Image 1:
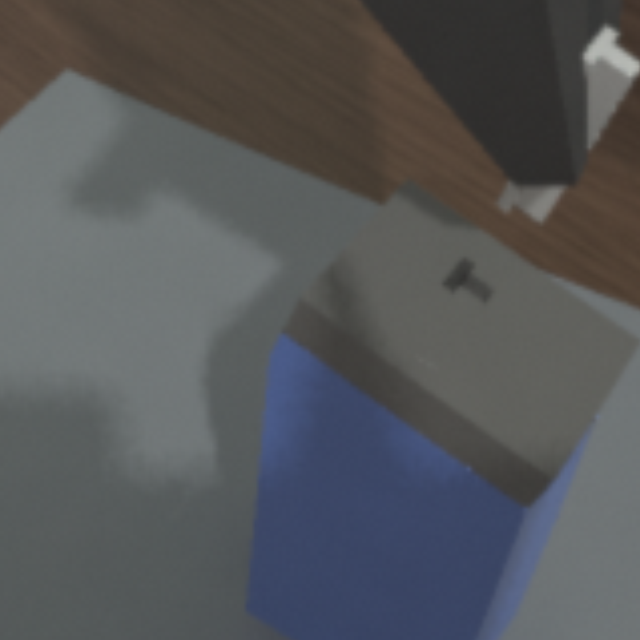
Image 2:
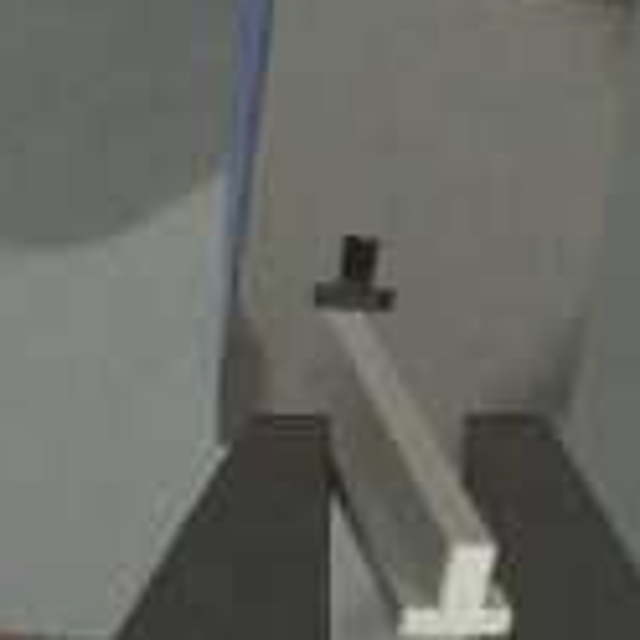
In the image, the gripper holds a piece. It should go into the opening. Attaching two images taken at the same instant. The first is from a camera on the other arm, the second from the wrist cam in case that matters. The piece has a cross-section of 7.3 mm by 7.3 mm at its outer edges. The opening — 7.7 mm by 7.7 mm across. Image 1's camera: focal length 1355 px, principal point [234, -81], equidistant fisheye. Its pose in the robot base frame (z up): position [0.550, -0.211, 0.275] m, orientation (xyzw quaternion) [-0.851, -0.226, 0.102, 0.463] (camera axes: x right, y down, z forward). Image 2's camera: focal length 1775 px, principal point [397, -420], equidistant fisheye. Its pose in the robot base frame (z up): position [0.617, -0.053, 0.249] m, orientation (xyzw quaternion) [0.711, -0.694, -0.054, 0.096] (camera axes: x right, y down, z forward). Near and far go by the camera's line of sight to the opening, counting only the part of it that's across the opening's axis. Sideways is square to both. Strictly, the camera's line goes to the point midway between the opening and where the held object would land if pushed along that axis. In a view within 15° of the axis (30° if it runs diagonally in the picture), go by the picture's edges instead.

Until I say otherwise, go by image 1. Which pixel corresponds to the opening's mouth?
[471, 283]
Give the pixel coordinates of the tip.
[526, 204]
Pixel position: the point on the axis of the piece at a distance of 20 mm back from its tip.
[568, 135]
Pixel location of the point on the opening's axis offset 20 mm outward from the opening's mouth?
[517, 213]
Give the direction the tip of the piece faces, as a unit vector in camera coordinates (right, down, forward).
[-0.13, 0.66, 0.74]
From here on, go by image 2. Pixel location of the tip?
[335, 348]
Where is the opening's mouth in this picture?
[357, 273]
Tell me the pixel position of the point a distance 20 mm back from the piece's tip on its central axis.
[391, 456]
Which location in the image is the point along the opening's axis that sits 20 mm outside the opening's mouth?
[373, 357]
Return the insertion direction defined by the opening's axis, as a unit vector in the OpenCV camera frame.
[-0.09, 0.02, 1.00]
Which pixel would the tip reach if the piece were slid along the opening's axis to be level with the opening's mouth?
[323, 267]
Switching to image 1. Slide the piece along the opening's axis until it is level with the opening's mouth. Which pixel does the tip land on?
[482, 272]
